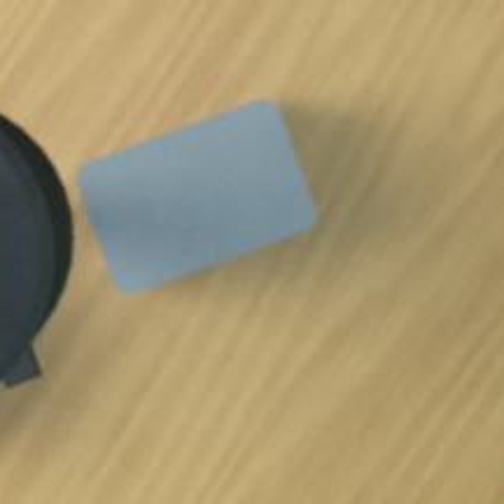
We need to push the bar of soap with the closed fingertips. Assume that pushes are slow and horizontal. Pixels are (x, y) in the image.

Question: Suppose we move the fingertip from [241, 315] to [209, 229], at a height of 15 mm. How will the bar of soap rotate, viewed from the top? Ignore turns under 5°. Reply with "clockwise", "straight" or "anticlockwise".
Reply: straight
